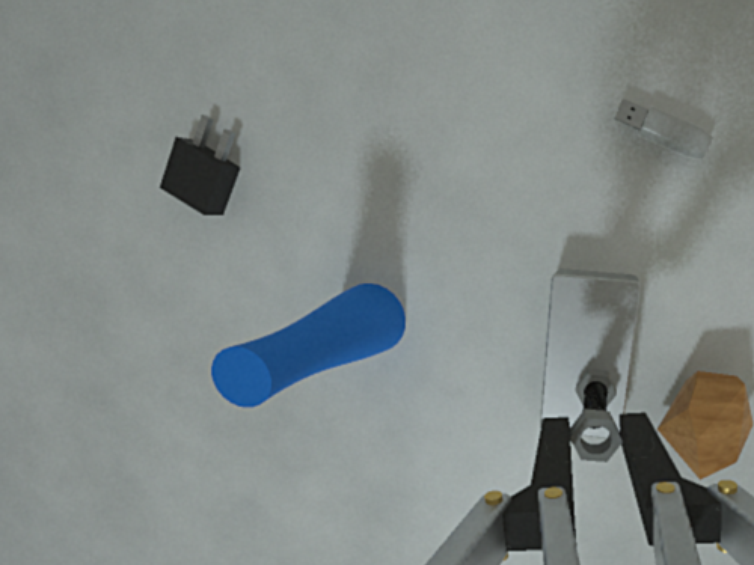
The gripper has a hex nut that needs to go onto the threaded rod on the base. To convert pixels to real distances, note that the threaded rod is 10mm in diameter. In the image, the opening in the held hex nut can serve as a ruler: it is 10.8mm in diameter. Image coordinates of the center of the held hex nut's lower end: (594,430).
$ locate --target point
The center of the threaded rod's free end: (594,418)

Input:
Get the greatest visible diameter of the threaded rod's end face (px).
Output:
25 px
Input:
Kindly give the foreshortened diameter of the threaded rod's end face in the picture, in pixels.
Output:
23 px
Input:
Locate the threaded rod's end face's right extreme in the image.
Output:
(606,418)
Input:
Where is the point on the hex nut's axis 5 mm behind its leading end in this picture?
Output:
(595,436)
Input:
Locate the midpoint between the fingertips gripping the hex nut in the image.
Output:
(594,429)
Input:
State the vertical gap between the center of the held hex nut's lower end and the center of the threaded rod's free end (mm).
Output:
13.5 mm
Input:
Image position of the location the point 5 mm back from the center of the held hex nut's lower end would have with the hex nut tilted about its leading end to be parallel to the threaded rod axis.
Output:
(594,436)
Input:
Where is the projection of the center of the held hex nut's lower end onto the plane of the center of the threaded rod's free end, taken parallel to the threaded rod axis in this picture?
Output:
(595,416)
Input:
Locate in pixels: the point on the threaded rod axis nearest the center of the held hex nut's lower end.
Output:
(593,432)
